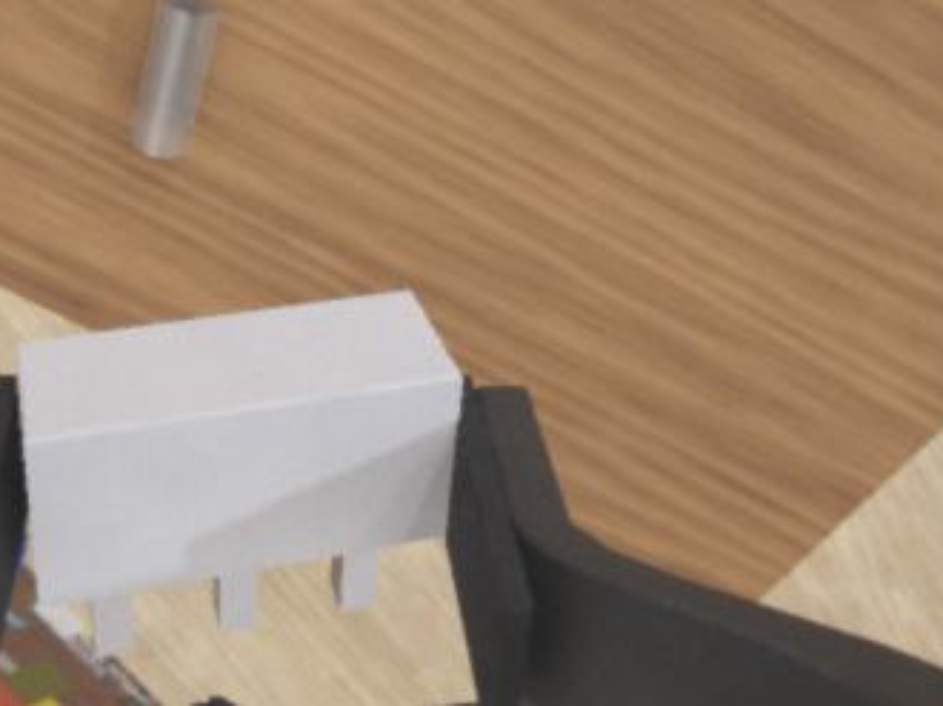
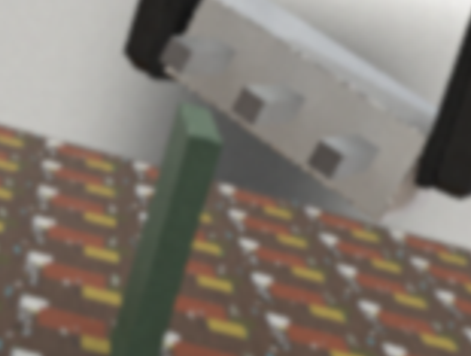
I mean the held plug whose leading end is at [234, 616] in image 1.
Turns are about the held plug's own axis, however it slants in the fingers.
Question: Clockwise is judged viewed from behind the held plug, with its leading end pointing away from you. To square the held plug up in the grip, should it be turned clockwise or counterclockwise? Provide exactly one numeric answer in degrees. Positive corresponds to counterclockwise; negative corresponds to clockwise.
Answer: -12.6
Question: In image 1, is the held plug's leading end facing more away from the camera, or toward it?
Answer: away
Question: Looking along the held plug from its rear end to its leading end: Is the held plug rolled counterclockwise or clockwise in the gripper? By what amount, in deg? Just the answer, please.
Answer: 12.6° counterclockwise
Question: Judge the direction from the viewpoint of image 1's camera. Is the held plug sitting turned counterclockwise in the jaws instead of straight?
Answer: yes
